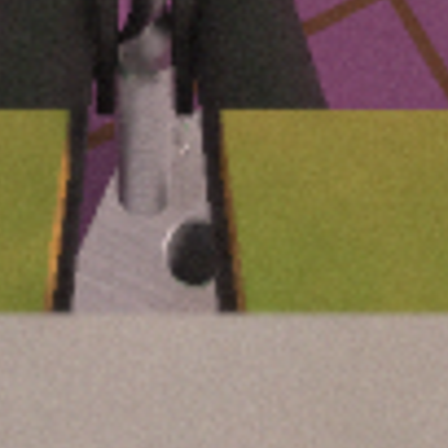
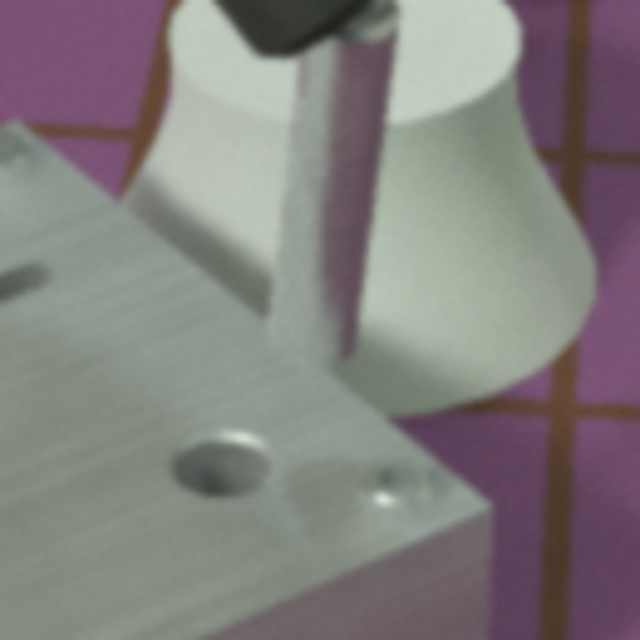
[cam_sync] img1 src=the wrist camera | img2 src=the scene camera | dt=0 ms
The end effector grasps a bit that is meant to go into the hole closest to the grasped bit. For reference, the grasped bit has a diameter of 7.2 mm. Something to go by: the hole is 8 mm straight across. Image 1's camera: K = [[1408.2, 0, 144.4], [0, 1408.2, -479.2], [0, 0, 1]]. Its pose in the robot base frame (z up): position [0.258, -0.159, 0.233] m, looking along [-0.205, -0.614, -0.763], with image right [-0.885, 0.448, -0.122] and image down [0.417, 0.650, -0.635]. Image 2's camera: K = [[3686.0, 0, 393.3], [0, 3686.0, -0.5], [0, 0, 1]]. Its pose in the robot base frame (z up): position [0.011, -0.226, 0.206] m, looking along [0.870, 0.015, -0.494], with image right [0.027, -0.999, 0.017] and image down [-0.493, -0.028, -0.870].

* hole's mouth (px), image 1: (194, 251)
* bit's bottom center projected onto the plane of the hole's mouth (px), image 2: (310, 446)
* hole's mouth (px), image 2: (222, 464)
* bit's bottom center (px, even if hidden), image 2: (311, 343)
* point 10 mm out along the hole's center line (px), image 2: (222, 363)
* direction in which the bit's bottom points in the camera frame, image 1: [0.00, 0.76, 0.65]
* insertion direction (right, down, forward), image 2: [-0.02, 0.87, 0.49]
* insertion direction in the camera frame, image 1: [0.12, 0.64, 0.76]
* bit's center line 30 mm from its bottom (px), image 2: (346, 65)

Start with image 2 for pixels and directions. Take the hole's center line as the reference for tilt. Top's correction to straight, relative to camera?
11° away from the camera.

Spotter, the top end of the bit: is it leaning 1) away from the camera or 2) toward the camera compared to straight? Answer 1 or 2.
2
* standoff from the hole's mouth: 10.3 mm
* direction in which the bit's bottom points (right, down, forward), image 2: [-0.10, 0.76, 0.64]
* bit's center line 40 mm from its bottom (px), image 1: (144, 36)
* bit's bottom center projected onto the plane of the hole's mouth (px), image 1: (153, 212)

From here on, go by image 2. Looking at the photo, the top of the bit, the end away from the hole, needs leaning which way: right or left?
left

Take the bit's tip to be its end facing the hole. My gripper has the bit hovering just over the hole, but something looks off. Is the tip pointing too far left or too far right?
Too far left.

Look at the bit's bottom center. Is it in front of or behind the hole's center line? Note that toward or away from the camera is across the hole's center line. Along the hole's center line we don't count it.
behind

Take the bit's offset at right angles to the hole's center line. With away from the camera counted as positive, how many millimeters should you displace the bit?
-2.3 mm
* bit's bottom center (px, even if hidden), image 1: (144, 192)

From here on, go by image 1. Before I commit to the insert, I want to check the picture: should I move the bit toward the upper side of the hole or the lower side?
Move it toward the lower side in the picture.

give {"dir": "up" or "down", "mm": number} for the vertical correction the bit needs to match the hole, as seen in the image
{"dir": "down", "mm": 5.0}

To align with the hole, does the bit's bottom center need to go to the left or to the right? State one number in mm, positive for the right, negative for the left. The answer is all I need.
5.6

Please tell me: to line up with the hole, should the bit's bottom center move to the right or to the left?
right
